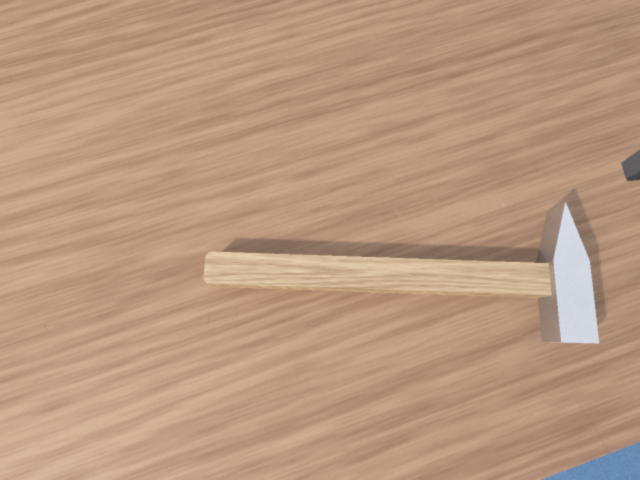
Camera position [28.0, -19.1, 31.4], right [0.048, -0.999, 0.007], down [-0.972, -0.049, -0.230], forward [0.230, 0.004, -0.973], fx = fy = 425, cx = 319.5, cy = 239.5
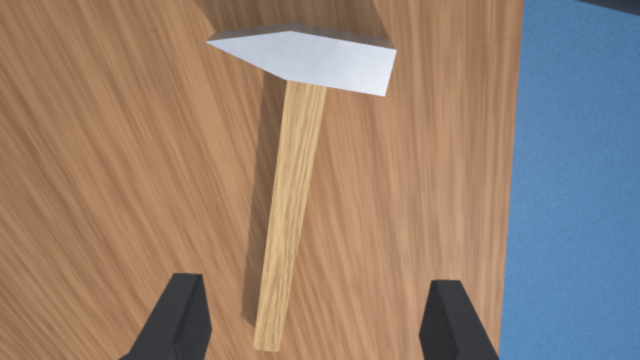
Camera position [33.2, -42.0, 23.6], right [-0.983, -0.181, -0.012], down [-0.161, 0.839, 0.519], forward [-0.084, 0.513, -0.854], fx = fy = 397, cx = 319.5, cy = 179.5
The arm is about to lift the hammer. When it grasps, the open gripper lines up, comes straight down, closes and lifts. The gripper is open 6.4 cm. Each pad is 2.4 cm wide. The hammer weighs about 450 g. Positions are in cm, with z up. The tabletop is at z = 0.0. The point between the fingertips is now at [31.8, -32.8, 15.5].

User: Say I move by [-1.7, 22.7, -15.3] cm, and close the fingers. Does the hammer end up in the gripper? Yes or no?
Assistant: No
